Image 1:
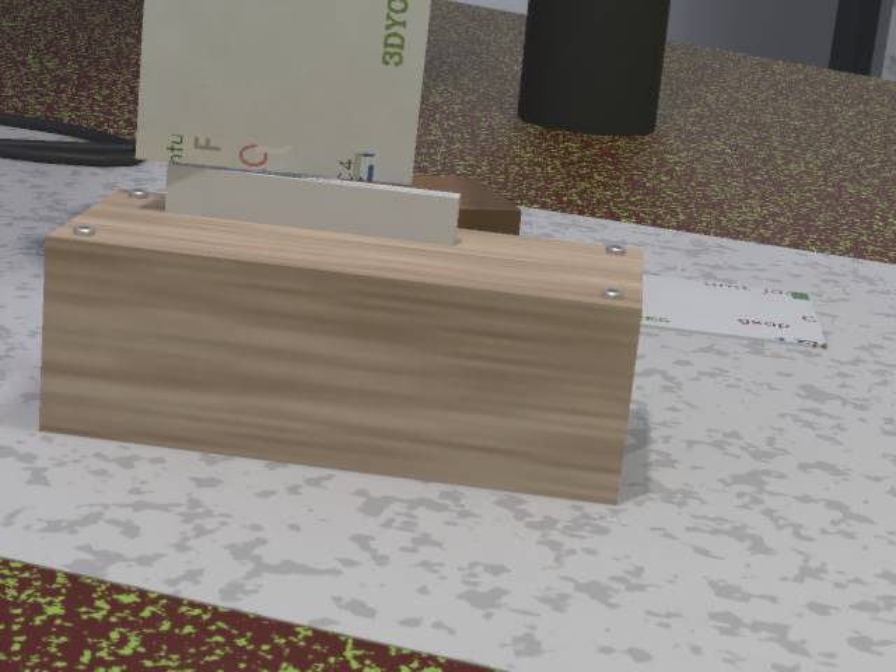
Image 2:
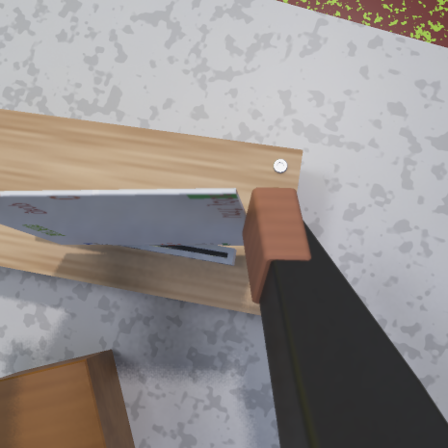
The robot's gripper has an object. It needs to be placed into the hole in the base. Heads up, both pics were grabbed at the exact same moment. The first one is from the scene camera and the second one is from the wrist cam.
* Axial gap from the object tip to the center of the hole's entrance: 0.5 mm
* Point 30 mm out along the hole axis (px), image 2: (105, 231)
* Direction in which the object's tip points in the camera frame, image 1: [-0.11, 0.94, 0.32]
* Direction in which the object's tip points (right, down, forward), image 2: [0.23, 0.20, 0.95]
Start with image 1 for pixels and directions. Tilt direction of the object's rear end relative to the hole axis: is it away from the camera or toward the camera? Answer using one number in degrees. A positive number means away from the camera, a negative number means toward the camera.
-3
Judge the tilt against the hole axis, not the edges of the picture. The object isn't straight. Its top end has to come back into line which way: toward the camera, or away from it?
away
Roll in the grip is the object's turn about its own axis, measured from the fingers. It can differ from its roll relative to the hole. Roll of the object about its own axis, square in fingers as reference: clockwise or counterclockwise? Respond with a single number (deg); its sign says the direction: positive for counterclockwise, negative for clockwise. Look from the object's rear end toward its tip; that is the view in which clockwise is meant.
0
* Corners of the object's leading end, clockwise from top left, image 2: (66, 241), (252, 242), (252, 245), (66, 244)
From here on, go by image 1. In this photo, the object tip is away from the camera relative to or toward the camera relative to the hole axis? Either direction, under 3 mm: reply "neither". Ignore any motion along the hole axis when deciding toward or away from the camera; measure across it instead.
neither
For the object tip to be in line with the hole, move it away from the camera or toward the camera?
Toward
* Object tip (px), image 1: (274, 171)
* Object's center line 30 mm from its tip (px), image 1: (286, 19)
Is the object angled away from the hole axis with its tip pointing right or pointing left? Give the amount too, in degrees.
Left, 1 degree
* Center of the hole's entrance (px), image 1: (313, 179)
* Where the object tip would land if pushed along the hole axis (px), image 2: (157, 243)
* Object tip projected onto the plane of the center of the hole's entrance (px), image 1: (274, 174)
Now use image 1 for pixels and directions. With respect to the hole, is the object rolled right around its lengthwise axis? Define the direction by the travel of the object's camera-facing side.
Yes
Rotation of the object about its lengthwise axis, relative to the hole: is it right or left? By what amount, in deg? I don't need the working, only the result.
Right, 9 degrees
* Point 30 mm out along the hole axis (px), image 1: (325, 24)
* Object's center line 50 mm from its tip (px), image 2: (117, 220)
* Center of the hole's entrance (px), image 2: (128, 238)
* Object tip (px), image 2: (156, 243)
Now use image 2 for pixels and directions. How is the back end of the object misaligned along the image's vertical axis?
Tilted up
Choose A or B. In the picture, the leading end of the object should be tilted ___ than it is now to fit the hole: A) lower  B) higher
B
